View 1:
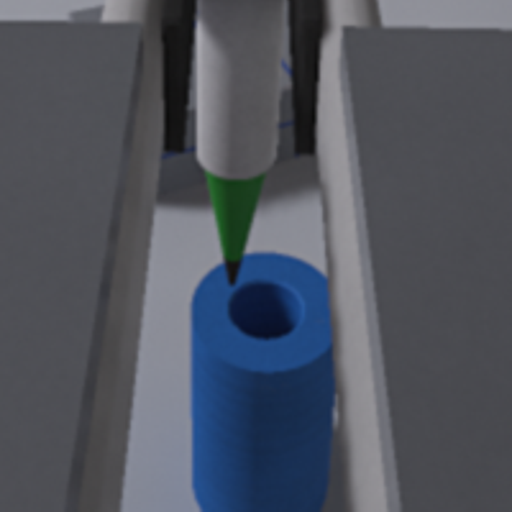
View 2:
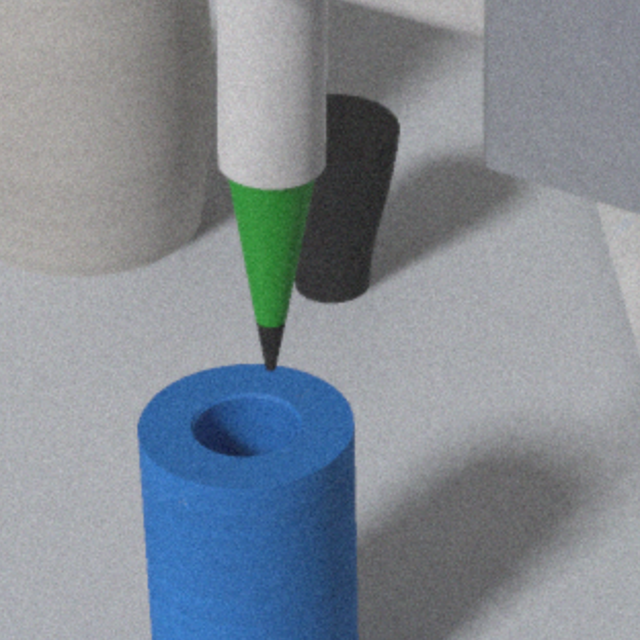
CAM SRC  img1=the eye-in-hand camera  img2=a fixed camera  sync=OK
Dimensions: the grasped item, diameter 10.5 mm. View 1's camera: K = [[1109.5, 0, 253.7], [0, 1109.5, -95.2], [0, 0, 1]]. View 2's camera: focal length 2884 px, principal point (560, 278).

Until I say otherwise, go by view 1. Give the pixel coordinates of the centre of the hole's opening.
(266, 308)

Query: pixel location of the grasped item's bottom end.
(232, 283)

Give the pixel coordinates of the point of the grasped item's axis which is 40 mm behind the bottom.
(239, 58)

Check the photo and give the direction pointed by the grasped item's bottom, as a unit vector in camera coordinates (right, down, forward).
[-0.03, 0.87, 0.50]

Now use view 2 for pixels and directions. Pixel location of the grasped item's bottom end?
(270, 368)

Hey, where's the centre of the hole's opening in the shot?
(246, 424)

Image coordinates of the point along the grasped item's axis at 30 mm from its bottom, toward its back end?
(271, 115)

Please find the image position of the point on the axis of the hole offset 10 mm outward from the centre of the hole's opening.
(243, 347)

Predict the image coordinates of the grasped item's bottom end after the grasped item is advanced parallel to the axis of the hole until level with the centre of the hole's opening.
(274, 469)

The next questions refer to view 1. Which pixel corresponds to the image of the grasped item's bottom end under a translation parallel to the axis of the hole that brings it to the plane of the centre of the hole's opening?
(231, 346)

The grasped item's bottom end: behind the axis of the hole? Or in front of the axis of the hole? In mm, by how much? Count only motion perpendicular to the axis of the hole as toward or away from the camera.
in front, 7.2 mm

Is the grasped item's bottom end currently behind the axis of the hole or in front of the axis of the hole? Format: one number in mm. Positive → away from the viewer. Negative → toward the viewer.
-7.2

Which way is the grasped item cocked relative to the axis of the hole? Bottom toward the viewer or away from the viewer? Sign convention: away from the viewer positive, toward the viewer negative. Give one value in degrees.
1.8

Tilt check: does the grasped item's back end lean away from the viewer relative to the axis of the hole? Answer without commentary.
no
